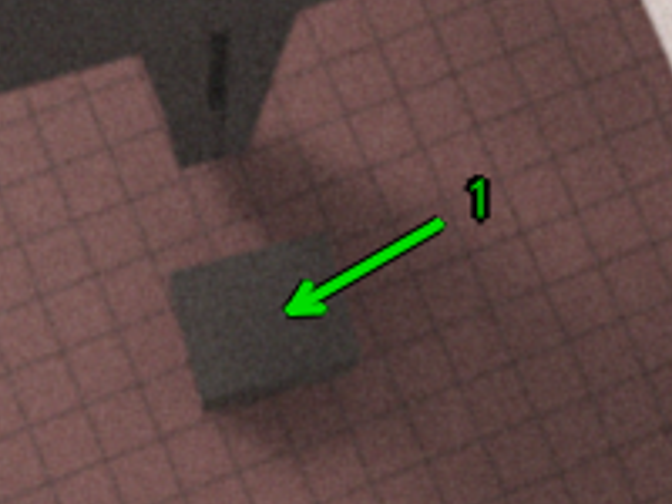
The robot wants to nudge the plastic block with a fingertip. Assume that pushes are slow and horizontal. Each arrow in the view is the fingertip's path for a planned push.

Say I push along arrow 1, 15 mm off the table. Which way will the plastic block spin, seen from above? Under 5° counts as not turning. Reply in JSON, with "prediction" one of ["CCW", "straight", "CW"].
{"prediction": "straight"}

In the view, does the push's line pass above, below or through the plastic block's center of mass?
Through it

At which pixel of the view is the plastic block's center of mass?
[262, 325]

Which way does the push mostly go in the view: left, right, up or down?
left

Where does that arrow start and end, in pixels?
From [438, 224] to [291, 310]
